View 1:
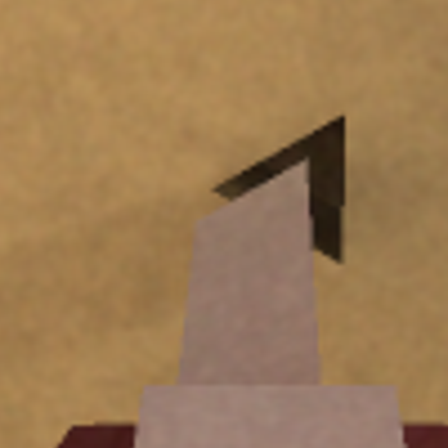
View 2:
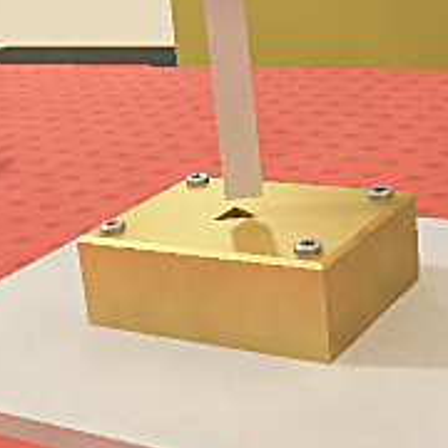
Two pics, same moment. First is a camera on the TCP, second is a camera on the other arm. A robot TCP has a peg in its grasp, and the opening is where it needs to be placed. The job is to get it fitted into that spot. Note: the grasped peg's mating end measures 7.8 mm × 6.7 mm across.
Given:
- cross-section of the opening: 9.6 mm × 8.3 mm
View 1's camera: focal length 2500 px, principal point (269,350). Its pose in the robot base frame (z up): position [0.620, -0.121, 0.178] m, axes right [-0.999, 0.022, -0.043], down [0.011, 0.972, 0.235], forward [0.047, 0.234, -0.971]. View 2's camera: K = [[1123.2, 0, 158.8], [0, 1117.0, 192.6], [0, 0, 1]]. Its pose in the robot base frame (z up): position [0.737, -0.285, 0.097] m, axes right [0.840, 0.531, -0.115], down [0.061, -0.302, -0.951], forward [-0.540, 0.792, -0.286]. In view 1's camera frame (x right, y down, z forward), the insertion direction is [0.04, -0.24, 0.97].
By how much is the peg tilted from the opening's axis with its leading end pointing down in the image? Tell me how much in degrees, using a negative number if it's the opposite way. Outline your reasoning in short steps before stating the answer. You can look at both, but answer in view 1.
Leading end at (269,221)
30 mm back along its center line: (269,368)
If it were straight, that would be at (243,334)
The difference has a component of 34.2 px down in the image
At about 19.65 px/mm, that's 34.2 / 19.65 = 1.7 mm
Its rear end leans asin(1.7 / 30) = 3° that way, so its leading end points up in the image
Answer: -3
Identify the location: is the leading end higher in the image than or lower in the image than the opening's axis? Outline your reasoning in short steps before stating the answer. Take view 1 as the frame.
Leading end at (269,221), opening at (299,190)
Gap along the axis ≈ 3.7 mm
Pushed straight in, it lands at (272,210)
Its miss has a component of 21.0 px down in the image
Scale that way ≈ 15.81 px/mm
Offset = 21.0 / 15.81 = 1.3 mm
Answer: Lower
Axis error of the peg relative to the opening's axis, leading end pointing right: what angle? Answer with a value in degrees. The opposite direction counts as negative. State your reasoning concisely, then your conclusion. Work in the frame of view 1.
Leading end at (269,221)
30 mm back along its center line: (269,368)
If it were straight, that would be at (243,334)
The difference has a component of 26.0 px right
At about 20.2 px/mm, that's 26.0 / 20.2 = 1.3 mm
Its rear end leans asin(1.3 / 30) = 2° that way, so its leading end points left
Answer: -2
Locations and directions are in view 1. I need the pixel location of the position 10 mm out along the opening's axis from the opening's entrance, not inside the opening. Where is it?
(294,219)
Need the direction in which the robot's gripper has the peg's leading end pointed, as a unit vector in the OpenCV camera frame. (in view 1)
[0.00, -0.29, 0.96]
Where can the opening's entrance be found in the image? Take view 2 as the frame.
(235,214)
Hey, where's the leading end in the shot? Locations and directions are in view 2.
(244,196)
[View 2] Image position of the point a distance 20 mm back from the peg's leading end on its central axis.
(234,100)
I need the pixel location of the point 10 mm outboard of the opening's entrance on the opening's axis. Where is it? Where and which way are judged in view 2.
(230,168)
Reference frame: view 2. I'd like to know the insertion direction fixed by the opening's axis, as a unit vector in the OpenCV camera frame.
[0.11, 0.95, 0.29]
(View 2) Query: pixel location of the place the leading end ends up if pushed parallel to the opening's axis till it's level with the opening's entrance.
(246,213)
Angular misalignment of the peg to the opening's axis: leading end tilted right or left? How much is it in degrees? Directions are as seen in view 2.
0°
